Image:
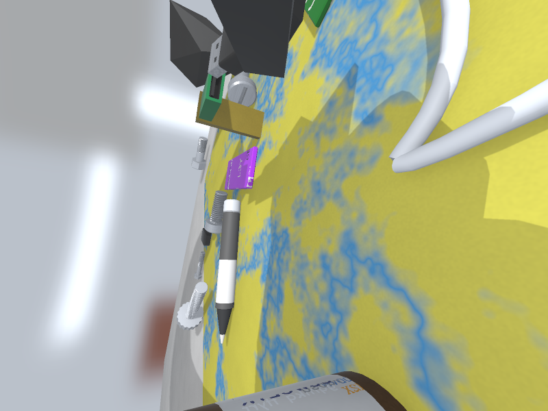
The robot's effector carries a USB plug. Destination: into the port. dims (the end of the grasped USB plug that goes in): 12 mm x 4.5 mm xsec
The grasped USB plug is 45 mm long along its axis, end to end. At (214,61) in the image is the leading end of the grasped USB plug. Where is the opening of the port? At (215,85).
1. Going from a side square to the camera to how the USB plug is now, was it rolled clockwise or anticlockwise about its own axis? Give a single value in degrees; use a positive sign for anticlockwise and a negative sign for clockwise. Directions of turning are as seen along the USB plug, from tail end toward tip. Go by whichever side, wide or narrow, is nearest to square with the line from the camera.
35

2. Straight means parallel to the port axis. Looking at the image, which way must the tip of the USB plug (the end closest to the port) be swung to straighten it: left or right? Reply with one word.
right
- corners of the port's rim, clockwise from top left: (212,71), (222,75), (218,99), (208,96)
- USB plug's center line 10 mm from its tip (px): (227,51)
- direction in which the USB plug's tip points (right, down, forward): [-0.68, -0.10, 0.73]
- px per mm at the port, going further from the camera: 1.9
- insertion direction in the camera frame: [-0.41, -0.06, 0.91]
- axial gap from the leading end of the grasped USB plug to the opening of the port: 18.5 mm
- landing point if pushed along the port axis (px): (208,82)
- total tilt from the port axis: 19 degrees
